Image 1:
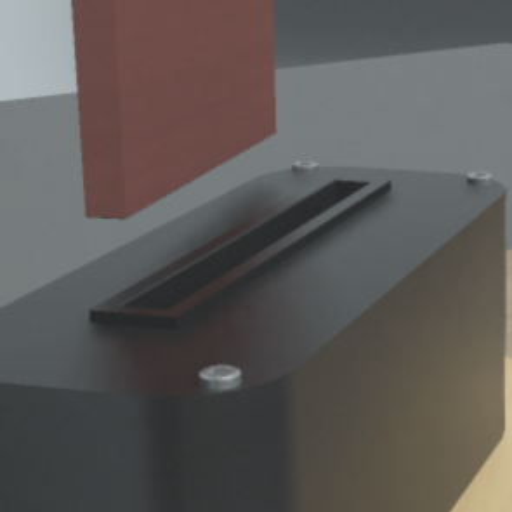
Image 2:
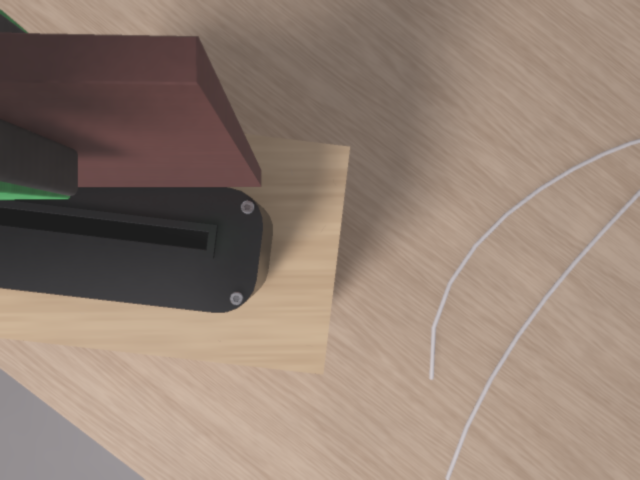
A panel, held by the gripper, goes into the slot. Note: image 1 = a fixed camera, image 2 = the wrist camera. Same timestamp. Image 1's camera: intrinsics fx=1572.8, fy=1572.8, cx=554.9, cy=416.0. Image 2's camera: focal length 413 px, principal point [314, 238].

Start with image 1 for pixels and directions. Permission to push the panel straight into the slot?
No. Twist the panel 7 degrees clockwise, as seen from its rear end. Move the panel 0.9 cm to the right and 2.1 cm toward the viewer. Then push it straight in.
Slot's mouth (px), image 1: [263, 234]
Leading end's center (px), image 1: [194, 169]
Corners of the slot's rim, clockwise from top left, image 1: [119, 305], [335, 179], [370, 182], [166, 309]
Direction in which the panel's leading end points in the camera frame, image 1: [-0.03, 0.95, 0.33]
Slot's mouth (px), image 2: [96, 227]
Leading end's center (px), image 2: [147, 178]
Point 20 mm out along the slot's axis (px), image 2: [57, 224]
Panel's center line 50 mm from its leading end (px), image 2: [47, 136]
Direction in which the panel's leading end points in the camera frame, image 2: [-0.05, 0.00, 1.00]
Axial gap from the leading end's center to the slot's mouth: 0.4 cm
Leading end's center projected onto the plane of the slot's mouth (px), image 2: [153, 180]
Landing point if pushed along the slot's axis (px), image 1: [196, 200]
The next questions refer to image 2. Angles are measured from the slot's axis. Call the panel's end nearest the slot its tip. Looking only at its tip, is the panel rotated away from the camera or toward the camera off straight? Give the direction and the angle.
Away from the camera, 2°
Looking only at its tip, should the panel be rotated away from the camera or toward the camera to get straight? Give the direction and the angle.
Toward the camera, 2°
